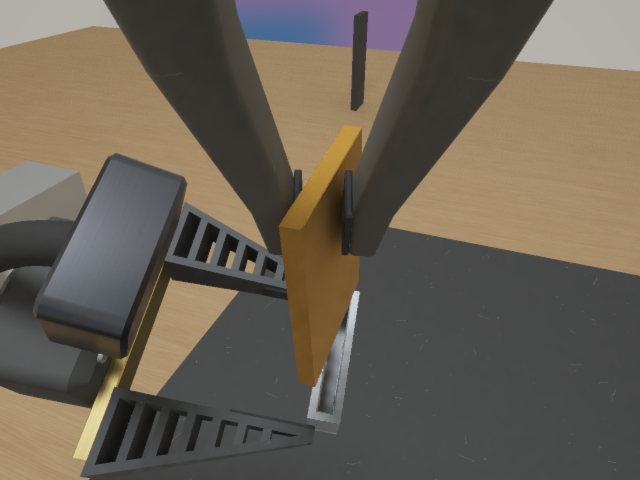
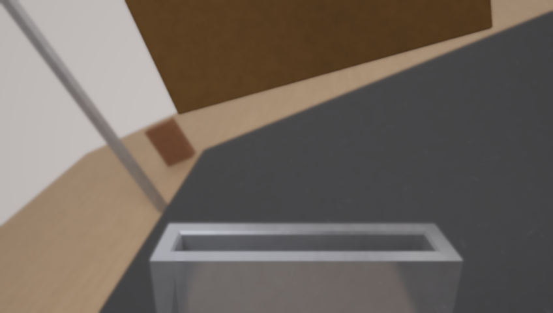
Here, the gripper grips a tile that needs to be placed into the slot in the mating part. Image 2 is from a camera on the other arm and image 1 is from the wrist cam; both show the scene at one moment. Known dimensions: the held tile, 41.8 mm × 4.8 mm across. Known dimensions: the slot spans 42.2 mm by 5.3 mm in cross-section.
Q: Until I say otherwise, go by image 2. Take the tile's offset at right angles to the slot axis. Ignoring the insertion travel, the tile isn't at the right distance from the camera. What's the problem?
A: It's too close to the camera.

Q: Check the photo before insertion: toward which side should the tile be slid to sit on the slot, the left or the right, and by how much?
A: The left, 1.3 mm

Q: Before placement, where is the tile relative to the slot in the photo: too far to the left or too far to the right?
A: It's too far to the right.

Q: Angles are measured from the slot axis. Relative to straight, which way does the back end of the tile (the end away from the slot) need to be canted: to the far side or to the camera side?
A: Far side

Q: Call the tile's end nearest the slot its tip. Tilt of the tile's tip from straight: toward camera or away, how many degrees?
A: Away, 8°

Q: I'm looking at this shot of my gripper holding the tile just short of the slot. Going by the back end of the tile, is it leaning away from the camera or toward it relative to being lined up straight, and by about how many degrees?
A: Toward the camera, 8°

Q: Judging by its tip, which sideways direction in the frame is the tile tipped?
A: Right

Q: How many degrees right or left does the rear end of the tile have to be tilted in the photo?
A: 18° right.

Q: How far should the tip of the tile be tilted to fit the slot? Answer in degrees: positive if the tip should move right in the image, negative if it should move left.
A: -18°
